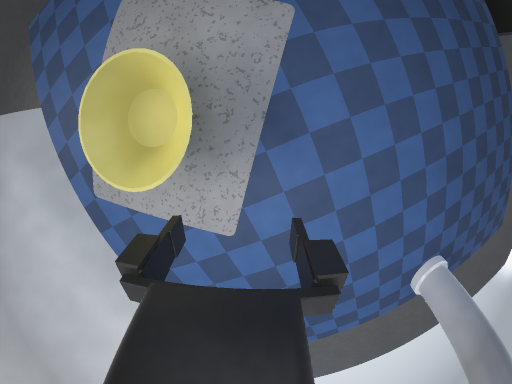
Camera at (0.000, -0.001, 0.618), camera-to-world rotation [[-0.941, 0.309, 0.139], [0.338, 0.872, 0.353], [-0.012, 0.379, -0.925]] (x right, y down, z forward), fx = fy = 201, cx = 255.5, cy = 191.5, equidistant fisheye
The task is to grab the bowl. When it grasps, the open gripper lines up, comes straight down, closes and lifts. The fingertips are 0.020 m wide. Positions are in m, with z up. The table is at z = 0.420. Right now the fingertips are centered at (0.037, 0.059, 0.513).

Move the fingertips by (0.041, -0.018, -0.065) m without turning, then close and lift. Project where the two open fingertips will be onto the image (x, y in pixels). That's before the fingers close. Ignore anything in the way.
(163, 187) and (232, 187)

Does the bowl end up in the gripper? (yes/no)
no

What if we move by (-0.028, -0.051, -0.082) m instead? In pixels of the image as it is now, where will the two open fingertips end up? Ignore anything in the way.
(216, 126) and (290, 127)

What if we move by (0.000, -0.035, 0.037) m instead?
(124, 208) and (280, 213)

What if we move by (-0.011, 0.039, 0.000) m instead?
(223, 267) and (317, 267)

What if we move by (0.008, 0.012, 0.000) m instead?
(182, 244) and (283, 247)
